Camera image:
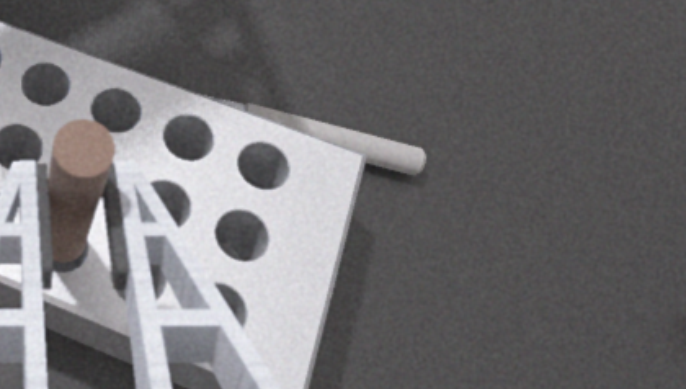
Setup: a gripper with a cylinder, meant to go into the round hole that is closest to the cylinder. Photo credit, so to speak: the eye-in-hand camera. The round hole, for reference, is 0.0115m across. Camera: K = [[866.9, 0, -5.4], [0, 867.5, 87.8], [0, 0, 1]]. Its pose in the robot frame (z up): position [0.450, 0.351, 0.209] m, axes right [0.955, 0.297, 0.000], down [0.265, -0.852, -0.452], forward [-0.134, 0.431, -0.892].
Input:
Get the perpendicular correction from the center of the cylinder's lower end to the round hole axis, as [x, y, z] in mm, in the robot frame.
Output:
[0.1, -0.7, 0.0]

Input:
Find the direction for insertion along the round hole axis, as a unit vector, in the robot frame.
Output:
[0.00, 0.00, -1.00]

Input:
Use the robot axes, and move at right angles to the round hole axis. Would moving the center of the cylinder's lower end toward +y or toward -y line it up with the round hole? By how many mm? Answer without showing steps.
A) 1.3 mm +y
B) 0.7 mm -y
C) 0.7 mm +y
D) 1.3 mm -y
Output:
B

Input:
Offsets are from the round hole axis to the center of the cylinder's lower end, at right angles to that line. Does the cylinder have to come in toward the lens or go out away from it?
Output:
in
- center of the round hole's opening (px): (61, 245)
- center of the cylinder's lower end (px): (62, 238)
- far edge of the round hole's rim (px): (66, 220)
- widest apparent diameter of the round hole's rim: 53 px
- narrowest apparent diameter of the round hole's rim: 51 px
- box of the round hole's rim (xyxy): [34, 220, 87, 271]
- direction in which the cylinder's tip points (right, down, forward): [0.00, 0.45, 0.89]
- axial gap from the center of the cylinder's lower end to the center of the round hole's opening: 2.6 mm
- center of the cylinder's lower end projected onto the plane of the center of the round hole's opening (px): (61, 242)
